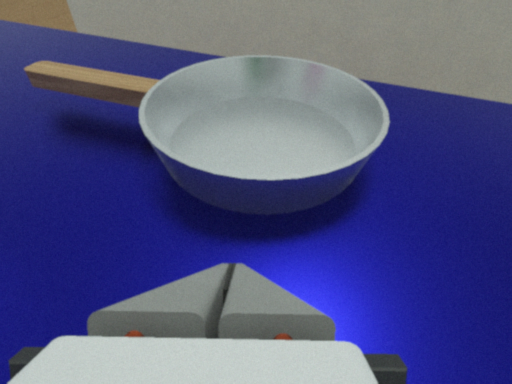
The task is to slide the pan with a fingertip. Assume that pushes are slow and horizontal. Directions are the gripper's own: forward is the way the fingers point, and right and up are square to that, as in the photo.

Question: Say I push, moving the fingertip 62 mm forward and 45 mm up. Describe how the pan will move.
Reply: It slides along with almost no turn.

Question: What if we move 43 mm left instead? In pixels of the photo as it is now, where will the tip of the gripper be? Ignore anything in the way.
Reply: (141, 268)

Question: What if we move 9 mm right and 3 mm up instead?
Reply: (251, 263)
